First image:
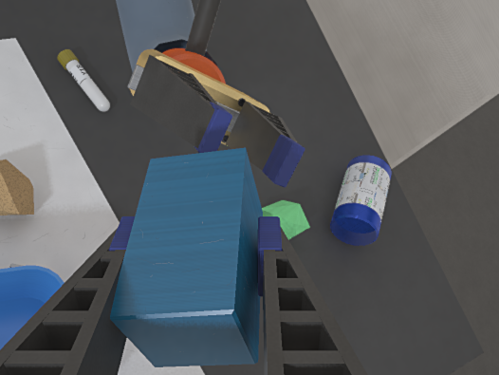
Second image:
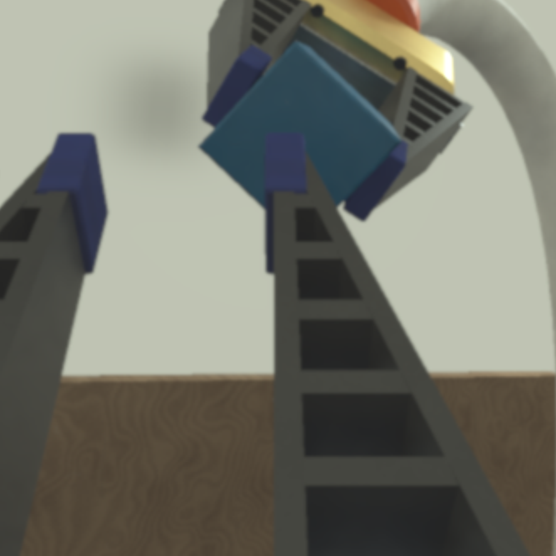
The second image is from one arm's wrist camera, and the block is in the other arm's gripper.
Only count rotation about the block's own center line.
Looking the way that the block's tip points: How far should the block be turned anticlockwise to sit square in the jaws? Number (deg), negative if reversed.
-11
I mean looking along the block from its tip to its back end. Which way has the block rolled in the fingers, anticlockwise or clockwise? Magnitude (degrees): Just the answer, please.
Clockwise, 11°
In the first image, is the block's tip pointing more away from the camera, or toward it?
Away
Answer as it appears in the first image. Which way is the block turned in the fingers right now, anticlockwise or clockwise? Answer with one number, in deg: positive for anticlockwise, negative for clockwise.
11
